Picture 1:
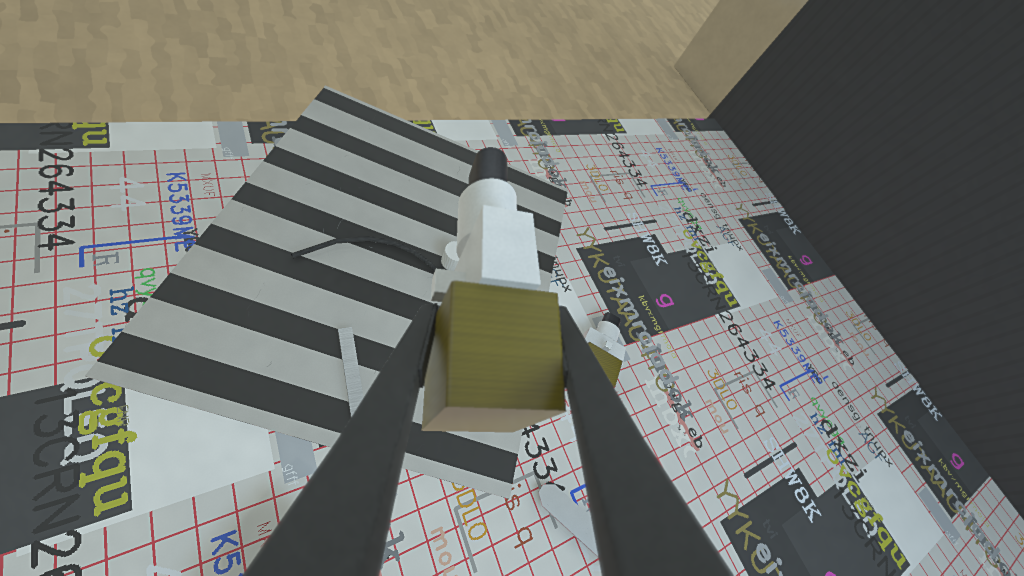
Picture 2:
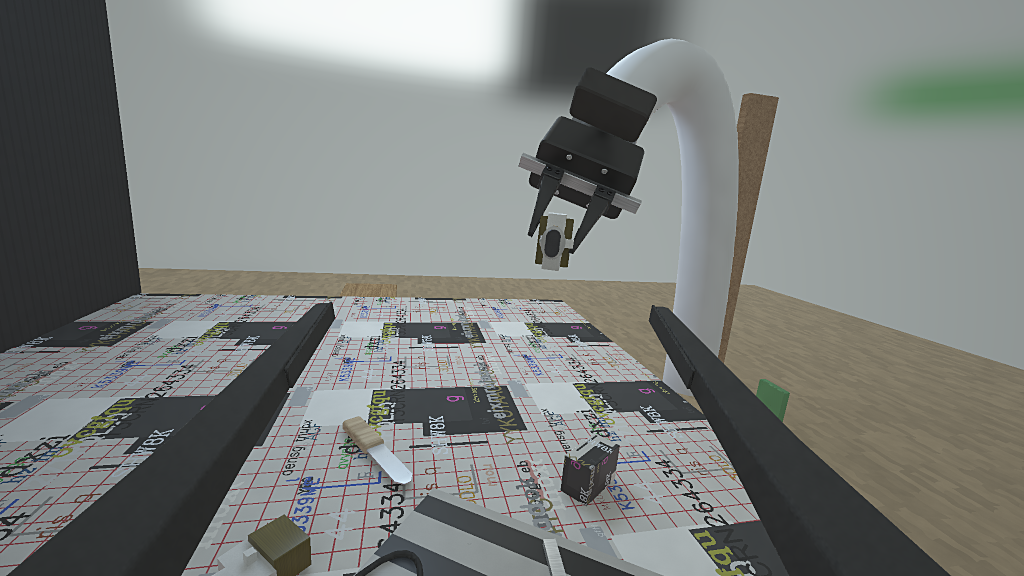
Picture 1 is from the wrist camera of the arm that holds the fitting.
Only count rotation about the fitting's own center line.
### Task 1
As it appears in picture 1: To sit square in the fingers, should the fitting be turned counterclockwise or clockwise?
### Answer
Counterclockwise
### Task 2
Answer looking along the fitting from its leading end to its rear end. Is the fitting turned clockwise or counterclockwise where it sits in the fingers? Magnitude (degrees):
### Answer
16° counterclockwise
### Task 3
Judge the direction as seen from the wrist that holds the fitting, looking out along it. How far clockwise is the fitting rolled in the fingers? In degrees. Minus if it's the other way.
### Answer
16
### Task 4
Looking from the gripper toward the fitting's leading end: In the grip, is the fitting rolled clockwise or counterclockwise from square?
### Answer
Clockwise
